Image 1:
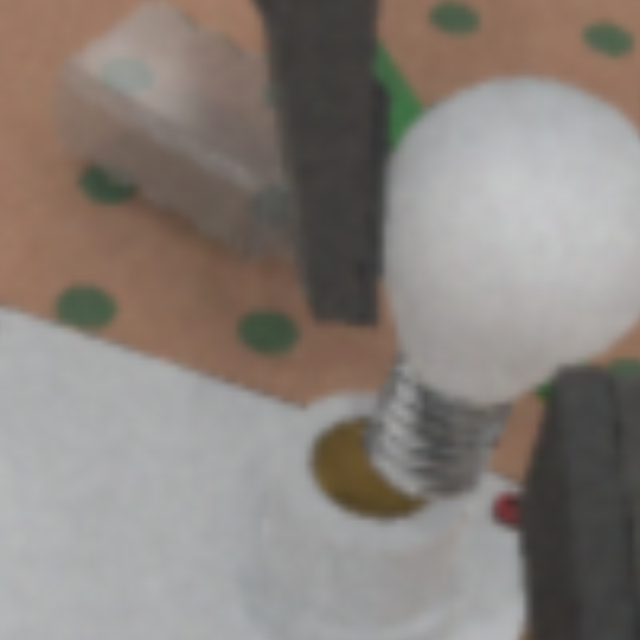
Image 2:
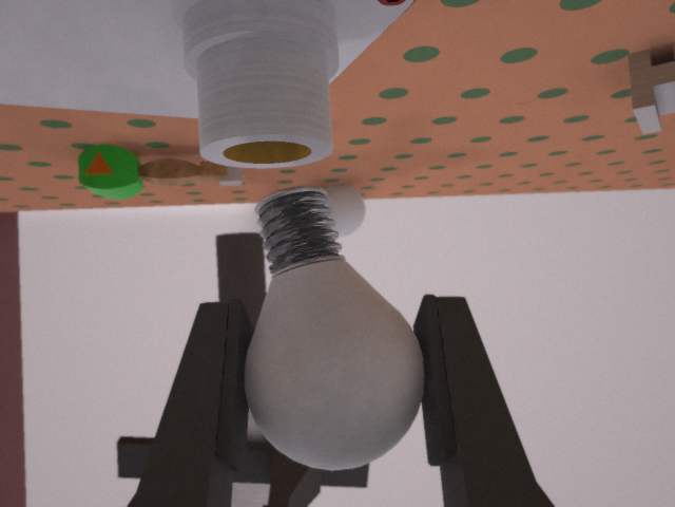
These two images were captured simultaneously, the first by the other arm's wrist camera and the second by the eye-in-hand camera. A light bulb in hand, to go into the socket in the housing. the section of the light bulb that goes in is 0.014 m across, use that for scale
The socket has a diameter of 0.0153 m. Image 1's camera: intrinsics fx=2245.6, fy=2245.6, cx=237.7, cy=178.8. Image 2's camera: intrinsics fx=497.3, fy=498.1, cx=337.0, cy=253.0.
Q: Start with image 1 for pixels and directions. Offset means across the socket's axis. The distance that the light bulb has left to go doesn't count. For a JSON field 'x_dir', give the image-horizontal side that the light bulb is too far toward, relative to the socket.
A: right

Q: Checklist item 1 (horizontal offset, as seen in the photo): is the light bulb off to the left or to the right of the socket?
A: Right

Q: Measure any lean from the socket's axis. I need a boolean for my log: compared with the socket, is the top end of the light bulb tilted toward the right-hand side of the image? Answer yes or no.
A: yes

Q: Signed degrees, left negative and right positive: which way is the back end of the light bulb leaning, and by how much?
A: +8°

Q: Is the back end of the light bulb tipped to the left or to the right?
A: right

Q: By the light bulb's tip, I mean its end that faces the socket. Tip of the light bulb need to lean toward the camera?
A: No

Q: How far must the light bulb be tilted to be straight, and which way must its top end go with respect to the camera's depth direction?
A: 13 degrees, top end toward the camera

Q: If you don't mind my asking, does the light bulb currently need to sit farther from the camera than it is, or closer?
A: farther

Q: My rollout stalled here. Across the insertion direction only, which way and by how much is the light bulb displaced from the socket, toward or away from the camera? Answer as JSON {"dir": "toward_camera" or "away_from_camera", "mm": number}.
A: {"dir": "toward_camera", "mm": 4}

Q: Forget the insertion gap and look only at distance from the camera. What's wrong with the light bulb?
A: Too close to the camera.
